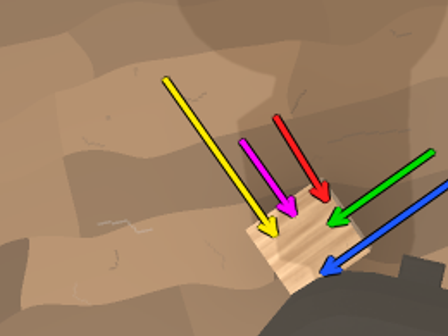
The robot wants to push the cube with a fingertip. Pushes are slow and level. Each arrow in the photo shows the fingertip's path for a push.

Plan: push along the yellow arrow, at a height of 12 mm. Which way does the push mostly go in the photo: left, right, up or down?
down

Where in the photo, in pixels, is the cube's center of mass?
[310, 238]

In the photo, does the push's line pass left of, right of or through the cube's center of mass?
Left of it

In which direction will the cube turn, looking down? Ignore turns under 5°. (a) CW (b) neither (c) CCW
c
